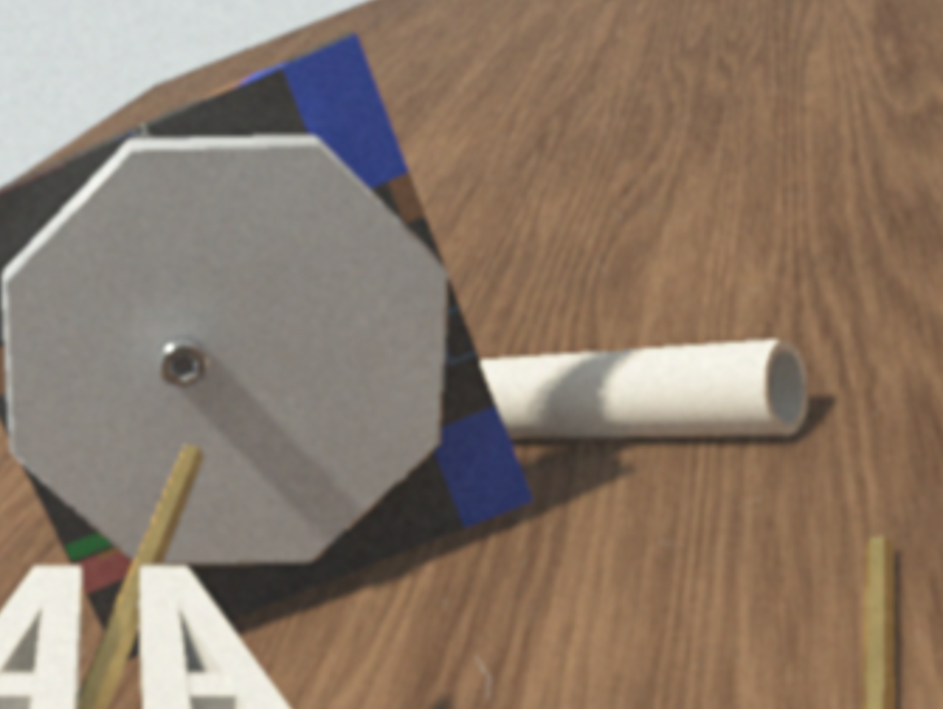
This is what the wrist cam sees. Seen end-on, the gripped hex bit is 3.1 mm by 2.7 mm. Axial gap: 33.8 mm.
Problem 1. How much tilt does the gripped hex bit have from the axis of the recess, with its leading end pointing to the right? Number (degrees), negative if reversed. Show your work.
Leading end at [192, 454]
50 mm back along its center line: [97, 689]
If it were straight, that would be at [226, 654]
The difference has a component of 134.7 px to the left
At about 11.32 px/mm, that's 134.7 / 11.32 = 11.9 mm
Its back end leans asin(11.9 / 50) = 14° that way, so its leading end points to the right
=> 14

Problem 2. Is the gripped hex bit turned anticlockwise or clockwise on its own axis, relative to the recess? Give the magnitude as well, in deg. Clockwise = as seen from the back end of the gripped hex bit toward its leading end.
Can't tell exactly from this view: somewhere between 32° clockwise and 1° anticlockwise. A closer look or another angle would help.

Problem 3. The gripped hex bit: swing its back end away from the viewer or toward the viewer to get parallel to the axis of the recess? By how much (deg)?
toward, 3°

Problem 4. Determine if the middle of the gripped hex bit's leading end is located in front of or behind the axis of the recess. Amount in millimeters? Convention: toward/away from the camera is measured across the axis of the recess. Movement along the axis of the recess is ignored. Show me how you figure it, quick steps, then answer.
Leading end at [192, 454], recess at [183, 366]
Gap along the axis ≈ 33.8 mm
Pushed straight in, it lands at [179, 374]
Its miss has a component of 7.1 px away from the viewer
Scale that way ≈ 6.47 px/mm
Offset = 7.1 / 6.47 = 1.1 mm
=> behind, 1.1 mm

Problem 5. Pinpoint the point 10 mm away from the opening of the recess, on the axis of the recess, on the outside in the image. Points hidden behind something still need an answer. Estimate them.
[187, 387]
